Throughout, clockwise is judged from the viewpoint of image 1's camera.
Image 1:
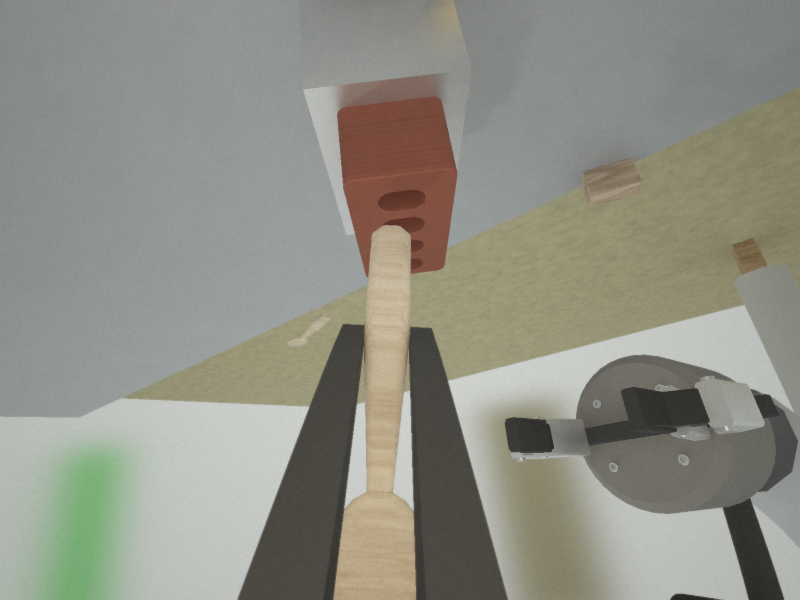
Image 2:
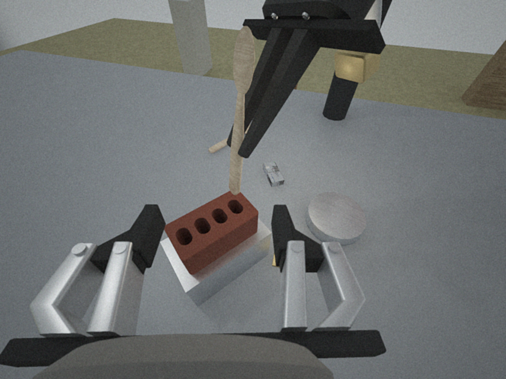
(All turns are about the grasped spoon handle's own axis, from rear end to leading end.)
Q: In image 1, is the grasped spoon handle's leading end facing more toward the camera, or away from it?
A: away
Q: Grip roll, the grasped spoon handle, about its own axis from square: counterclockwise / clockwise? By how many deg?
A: 0.0°
